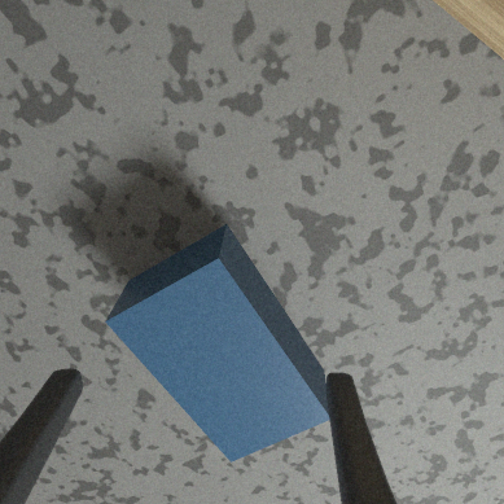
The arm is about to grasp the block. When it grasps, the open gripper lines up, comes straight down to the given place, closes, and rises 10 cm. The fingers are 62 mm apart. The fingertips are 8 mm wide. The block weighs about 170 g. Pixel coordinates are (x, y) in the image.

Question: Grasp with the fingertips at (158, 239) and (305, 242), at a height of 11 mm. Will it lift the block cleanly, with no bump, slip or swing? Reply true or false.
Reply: false
